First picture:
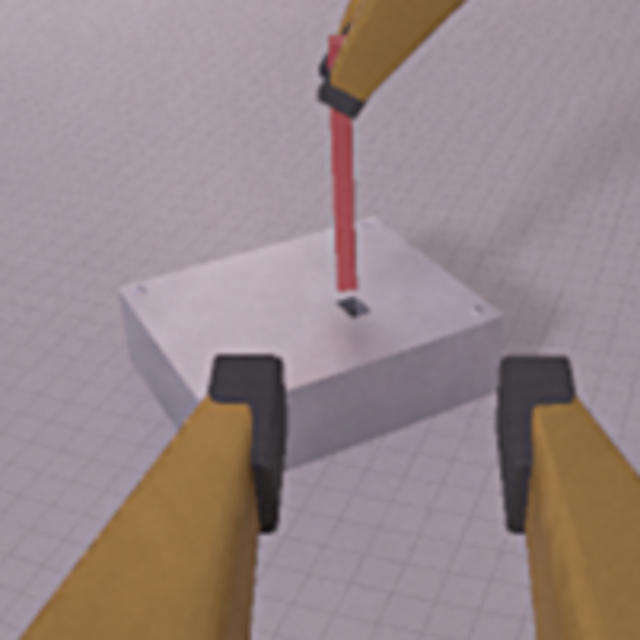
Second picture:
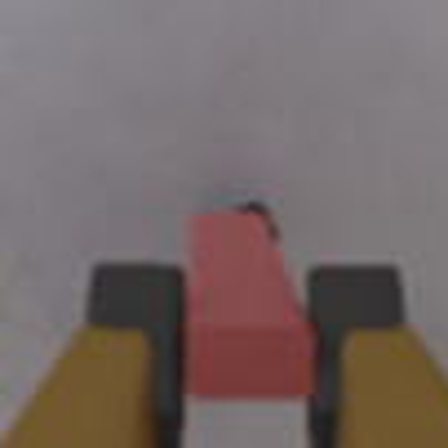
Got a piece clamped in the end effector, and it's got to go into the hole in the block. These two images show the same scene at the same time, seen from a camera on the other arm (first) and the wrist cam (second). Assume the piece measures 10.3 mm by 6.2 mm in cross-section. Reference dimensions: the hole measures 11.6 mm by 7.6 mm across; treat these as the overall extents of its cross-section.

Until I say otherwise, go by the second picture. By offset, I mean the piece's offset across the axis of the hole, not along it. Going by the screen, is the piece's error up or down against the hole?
The error is up on the screen.

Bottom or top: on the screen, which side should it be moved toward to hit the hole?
bottom

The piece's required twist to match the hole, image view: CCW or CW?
CCW

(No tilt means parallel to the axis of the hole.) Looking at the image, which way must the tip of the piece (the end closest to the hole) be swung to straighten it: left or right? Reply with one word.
right

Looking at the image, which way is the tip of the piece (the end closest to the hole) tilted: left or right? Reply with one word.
left
